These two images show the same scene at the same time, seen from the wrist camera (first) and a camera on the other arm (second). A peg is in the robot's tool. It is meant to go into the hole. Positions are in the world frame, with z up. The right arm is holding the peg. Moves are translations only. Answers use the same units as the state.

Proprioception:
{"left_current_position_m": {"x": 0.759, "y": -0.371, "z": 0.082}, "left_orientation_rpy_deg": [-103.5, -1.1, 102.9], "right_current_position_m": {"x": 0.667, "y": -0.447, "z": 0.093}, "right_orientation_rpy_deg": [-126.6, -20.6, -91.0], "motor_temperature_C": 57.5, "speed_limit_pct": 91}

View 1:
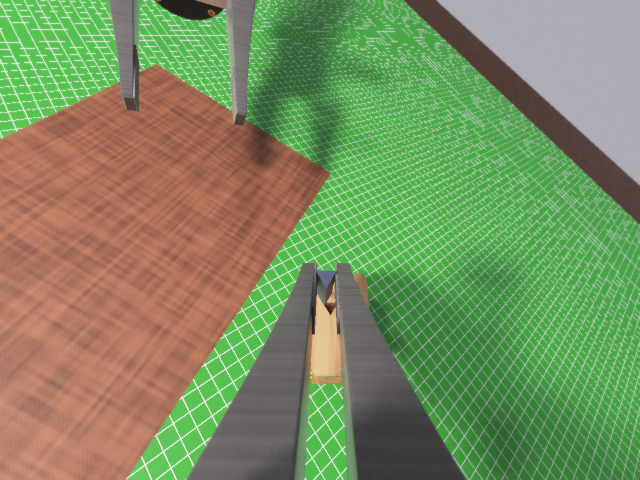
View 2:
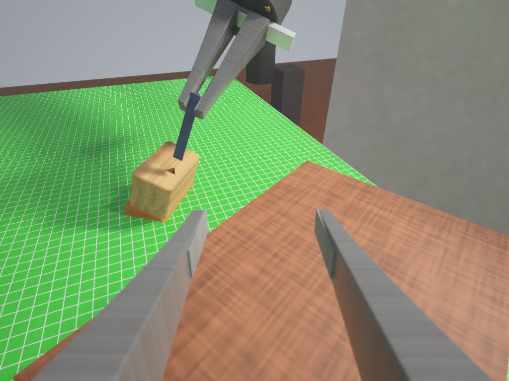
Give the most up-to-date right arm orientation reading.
[-126.6, -20.6, -91.0]
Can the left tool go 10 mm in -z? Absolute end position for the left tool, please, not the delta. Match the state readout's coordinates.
{"x": 0.759, "y": -0.371, "z": 0.072}
